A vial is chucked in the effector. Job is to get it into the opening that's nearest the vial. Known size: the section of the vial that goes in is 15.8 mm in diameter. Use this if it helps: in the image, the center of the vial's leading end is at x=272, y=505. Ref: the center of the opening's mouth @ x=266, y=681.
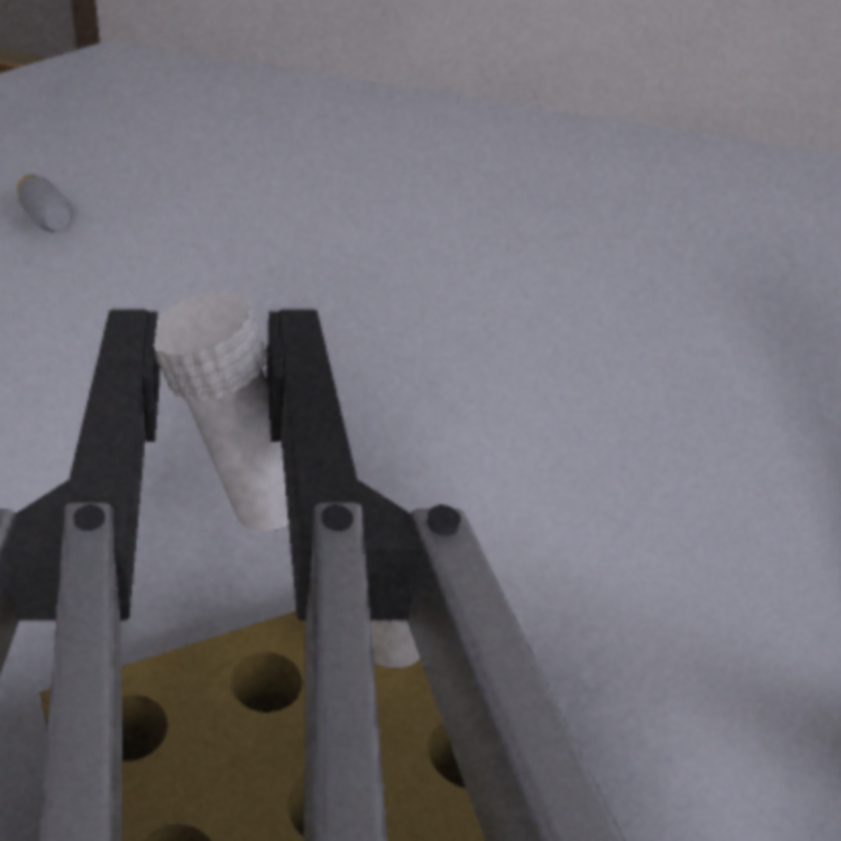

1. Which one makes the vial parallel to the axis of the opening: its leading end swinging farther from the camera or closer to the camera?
closer
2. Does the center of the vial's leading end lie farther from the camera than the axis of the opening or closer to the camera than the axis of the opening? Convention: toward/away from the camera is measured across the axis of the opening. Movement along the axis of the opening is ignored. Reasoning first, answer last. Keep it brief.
Leading end at x=272, y=505, opening at x=266, y=681
Gap along the axis ≈ 45.4 mm
Pushed straight in, it lands at x=274, y=655
Its miss has a component of 26.4 px farther from the camera
Scale that way ≈ 3.59 px/mm
Offset = 26.4 / 3.59 = 7.4 mm
Answer: farther
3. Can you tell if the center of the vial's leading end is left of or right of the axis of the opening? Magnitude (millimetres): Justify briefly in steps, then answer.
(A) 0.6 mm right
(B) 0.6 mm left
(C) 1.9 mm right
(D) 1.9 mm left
Leading end at x=272, y=505, opening at x=266, y=681
Gap along the axis ≈ 45.4 mm
Pushed straight in, it lands at x=274, y=655
Its miss has a component of 8.3 px right
Scale that way ≈ 4.36 px/mm
Offset = 8.3 / 4.36 = 1.9 mm
Answer: C
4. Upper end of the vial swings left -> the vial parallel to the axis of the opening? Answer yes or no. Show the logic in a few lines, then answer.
Leading end at x=272, y=505
30 mm back along its center line: x=229, y=396
If it were straight, that would be at x=271, y=386
The difference has a component of 42.4 px left
At about 5.17 px/mm, that's 42.4 / 5.17 = 8.2 mm
Its upper end leans asin(8.2 / 30) = 16° that way, so its leading end points right
Answer: no
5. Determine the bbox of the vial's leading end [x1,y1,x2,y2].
[240, 480, 305, 531]
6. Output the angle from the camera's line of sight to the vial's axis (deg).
47
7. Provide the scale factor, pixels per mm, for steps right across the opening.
4.4
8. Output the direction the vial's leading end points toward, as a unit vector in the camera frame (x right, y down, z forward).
[0.31, 0.81, 0.50]
